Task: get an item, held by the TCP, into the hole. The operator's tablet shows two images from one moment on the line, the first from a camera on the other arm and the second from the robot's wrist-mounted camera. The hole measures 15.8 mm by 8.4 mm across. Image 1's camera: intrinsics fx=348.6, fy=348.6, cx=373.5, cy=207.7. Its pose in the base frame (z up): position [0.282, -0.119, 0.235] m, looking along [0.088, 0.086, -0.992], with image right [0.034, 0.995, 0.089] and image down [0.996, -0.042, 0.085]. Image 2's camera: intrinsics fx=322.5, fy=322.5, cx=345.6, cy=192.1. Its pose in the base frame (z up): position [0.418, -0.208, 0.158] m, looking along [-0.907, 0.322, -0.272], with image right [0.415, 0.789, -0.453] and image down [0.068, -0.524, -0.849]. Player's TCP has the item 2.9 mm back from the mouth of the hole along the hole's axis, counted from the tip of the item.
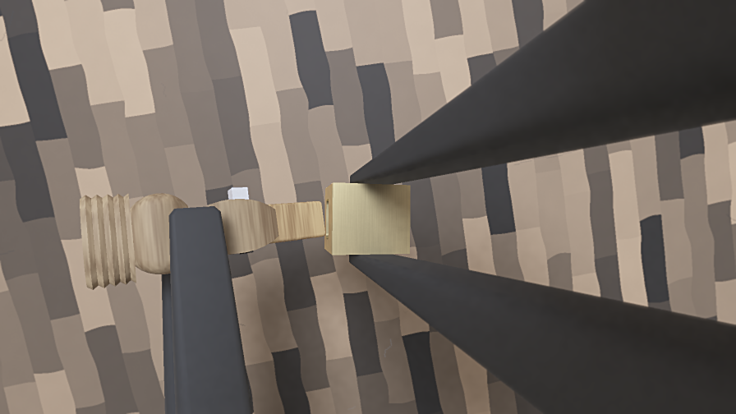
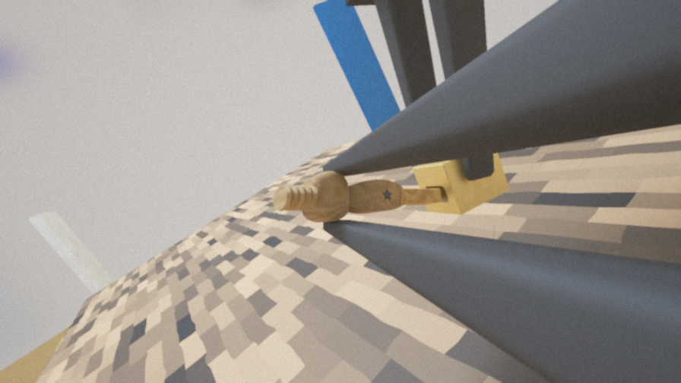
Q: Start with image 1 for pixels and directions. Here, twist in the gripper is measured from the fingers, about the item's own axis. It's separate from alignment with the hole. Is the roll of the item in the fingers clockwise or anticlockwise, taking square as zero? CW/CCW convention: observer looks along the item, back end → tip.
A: anticlockwise
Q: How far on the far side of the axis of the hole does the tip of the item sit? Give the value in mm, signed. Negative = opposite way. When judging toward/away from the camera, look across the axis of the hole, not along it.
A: +0.1
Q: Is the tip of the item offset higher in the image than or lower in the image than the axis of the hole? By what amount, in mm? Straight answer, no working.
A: 0.1 mm lower
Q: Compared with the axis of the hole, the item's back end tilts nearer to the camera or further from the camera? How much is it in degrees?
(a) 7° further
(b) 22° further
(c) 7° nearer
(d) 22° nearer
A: d
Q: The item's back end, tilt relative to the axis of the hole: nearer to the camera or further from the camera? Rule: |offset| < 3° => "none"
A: nearer
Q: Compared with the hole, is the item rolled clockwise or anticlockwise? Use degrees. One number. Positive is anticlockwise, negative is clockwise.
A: +6
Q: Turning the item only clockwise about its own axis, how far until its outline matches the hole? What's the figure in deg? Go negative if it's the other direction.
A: +6
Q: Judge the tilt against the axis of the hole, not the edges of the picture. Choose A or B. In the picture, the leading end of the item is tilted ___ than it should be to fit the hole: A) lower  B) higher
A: B
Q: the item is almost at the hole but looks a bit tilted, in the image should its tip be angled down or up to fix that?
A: its tip should be angled down.
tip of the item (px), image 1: [319, 219]
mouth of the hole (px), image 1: [327, 219]
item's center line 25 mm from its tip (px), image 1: [256, 225]
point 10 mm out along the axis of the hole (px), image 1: [301, 218]
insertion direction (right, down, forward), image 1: [0.97, 0.02, 0.24]
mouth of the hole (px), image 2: [436, 194]
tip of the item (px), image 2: [431, 196]
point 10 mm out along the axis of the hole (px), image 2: [419, 202]
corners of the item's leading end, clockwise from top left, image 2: [422, 192], [440, 188], [441, 201], [423, 204]
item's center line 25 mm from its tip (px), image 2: [385, 197]
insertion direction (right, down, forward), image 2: [0.88, -0.38, 0.29]
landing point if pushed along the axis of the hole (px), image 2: [436, 194]
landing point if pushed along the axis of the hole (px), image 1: [327, 219]
